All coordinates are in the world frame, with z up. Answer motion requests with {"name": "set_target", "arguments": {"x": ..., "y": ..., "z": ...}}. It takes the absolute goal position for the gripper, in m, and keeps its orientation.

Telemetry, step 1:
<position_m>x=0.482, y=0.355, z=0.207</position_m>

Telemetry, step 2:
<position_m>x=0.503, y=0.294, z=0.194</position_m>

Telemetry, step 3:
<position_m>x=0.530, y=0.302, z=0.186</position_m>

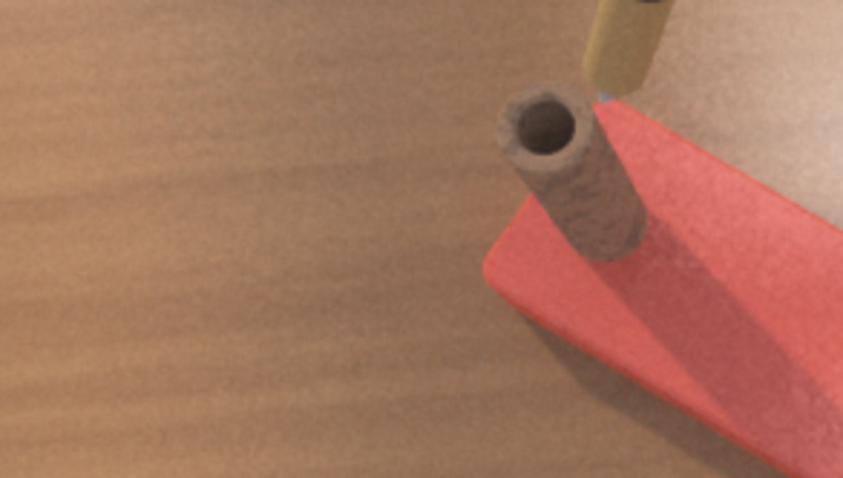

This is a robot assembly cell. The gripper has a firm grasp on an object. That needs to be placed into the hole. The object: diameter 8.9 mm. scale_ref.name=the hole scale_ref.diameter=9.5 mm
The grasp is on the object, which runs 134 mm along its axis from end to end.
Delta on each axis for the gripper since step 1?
x=0.048, y=-0.053, z=-0.021
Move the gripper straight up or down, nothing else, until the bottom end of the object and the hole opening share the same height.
{"name": "set_target", "arguments": {"x": 0.530, "y": 0.302, "z": 0.167}}
